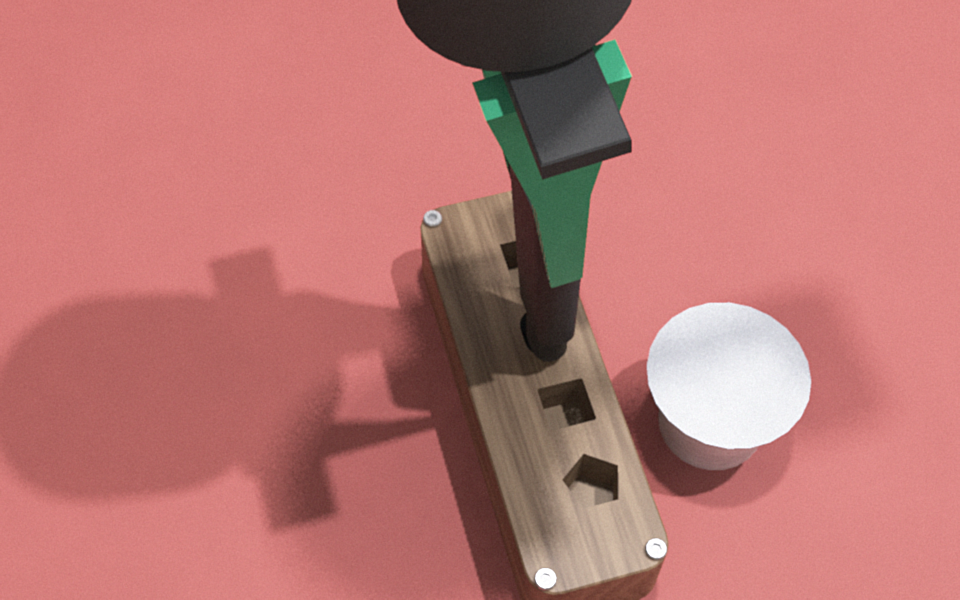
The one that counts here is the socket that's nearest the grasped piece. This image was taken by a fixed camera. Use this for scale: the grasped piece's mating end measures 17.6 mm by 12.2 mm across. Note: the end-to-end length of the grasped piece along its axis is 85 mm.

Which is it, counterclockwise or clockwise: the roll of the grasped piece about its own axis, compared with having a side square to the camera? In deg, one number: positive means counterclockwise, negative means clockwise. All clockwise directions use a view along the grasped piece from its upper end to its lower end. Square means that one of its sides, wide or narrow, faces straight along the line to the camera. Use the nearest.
+18

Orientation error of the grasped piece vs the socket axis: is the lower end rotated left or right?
Right

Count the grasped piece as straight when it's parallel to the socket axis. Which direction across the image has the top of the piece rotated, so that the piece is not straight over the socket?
Left

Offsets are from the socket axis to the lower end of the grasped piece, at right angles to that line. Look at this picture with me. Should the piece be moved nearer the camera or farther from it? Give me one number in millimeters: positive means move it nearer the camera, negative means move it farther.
-5.4 mm

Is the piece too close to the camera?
Yes.

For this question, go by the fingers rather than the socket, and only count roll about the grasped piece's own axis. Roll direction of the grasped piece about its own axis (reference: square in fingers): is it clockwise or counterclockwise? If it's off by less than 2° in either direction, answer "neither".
neither

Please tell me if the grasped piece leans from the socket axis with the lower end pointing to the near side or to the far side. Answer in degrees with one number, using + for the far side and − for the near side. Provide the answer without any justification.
-7

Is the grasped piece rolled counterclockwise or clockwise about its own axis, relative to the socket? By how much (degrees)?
Counterclockwise, 1°

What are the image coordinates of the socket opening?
(541, 331)

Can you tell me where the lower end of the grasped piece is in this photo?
(546, 343)

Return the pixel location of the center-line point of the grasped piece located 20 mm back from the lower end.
(547, 308)

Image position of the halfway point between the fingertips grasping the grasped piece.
(544, 224)

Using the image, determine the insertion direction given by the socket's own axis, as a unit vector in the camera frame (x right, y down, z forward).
[-0.01, 0.50, 0.87]

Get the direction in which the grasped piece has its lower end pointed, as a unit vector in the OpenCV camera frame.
[0.03, 0.61, 0.79]

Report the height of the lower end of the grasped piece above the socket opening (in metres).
0.0016 m

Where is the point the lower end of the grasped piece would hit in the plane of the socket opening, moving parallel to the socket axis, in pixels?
(546, 345)
